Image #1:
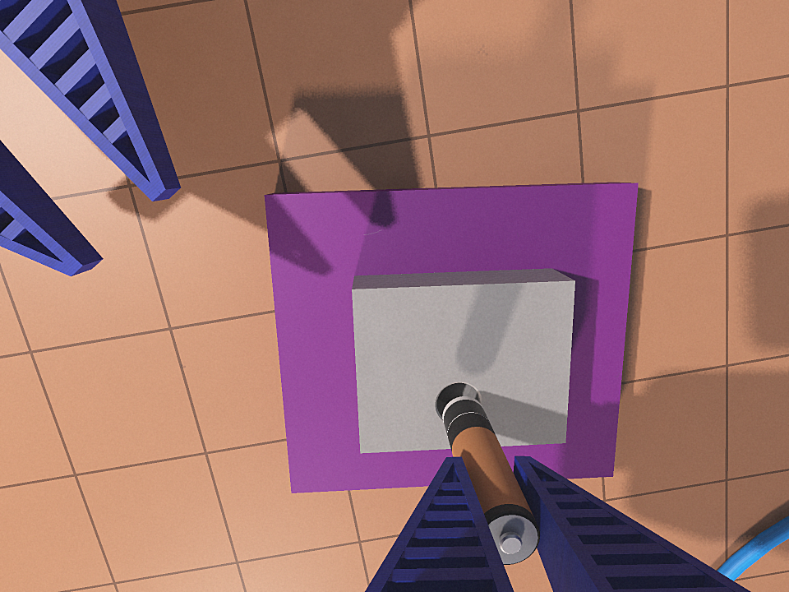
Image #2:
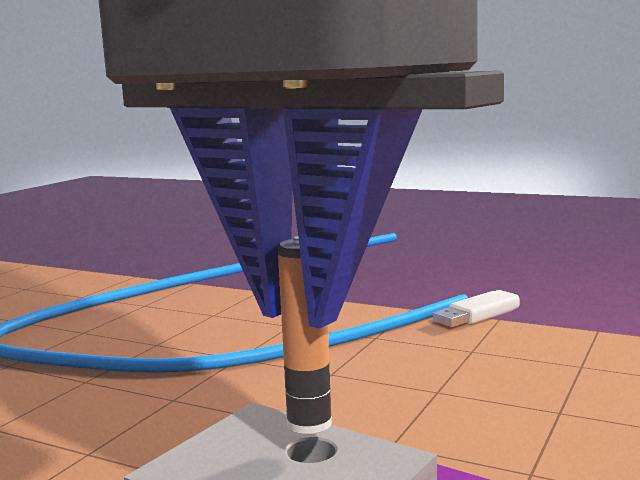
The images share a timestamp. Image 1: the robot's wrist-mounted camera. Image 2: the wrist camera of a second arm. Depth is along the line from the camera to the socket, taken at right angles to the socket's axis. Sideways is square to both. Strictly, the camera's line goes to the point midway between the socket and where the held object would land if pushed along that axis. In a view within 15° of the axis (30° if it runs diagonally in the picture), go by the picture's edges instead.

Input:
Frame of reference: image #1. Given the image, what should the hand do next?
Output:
It's lined up and straight, so push it straight in.
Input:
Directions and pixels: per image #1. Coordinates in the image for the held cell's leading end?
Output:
(463, 414)
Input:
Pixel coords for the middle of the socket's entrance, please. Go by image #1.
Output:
(458, 403)
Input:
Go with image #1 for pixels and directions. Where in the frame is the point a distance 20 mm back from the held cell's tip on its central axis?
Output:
(479, 459)
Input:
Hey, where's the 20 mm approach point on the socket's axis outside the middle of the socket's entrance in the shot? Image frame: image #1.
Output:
(473, 444)
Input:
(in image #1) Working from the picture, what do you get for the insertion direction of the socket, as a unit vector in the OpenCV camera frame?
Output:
[-0.04, -0.24, 0.97]
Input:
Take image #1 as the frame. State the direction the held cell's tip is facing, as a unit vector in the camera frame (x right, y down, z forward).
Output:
[-0.04, -0.24, 0.97]
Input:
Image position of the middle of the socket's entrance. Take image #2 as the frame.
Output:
(311, 449)
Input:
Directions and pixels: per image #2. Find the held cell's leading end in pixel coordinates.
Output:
(309, 424)
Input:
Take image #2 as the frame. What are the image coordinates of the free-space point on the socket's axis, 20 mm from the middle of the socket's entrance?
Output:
(307, 370)
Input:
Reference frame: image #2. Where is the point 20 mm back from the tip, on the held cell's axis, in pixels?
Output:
(305, 344)
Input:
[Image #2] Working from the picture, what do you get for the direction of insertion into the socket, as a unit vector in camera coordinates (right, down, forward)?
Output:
[0.04, 0.97, 0.22]
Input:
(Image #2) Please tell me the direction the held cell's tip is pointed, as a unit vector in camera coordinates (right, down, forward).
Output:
[0.04, 0.97, 0.23]
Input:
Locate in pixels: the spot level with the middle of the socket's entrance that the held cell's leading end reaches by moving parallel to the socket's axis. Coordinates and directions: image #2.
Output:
(310, 449)
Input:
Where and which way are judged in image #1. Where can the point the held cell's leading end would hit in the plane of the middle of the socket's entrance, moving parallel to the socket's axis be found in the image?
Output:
(458, 403)
